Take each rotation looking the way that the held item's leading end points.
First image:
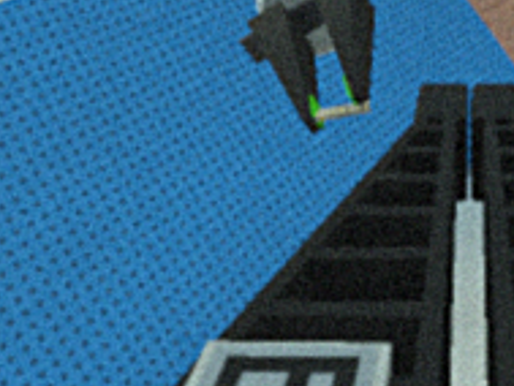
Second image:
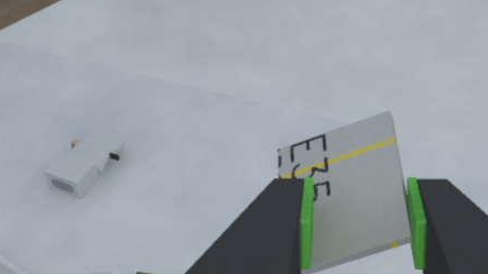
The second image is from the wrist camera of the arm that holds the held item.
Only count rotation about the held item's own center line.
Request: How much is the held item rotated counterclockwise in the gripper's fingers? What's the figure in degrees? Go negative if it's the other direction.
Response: 22

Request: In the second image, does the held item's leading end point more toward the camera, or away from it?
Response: Away
